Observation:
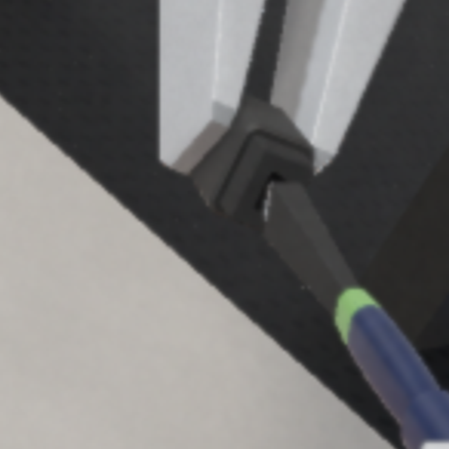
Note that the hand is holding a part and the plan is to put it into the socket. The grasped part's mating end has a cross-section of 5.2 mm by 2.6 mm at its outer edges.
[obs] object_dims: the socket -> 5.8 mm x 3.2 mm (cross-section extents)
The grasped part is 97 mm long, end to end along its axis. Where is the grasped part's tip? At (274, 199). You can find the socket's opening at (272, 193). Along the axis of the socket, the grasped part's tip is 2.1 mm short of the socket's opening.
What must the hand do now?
Turn the part 19° clockwise, as seen from its rear end. Then guide it straight in.
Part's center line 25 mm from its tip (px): (321, 266)
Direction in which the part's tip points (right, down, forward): [-0.03, -0.48, 0.87]
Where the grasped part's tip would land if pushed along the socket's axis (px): (270, 194)
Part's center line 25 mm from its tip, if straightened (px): (321, 266)
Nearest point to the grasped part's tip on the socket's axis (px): (276, 198)
